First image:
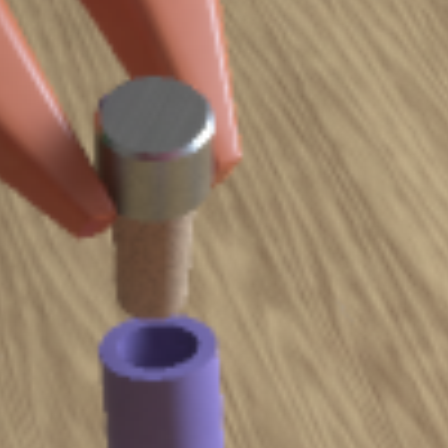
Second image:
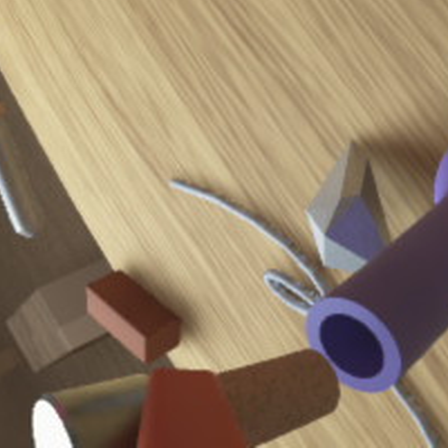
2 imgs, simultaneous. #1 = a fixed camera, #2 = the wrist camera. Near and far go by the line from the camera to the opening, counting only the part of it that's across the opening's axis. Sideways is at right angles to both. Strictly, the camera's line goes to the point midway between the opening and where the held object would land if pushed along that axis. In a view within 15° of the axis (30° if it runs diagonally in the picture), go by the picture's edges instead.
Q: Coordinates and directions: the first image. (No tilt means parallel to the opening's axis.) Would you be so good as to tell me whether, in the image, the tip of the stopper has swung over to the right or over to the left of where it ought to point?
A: It has swung 3° over to the left.

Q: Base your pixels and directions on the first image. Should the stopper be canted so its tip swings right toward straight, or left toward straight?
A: Right

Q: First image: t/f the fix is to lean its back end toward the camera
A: false

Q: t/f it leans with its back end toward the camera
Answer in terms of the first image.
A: true
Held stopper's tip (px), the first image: [151, 294]
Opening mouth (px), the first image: [158, 346]
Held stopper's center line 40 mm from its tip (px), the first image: [153, 142]
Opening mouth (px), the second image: [350, 346]
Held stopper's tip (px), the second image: [315, 382]
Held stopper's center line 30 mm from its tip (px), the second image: [160, 433]
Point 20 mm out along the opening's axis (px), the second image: [276, 406]
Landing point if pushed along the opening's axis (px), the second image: [354, 349]
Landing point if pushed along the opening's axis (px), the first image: [155, 344]
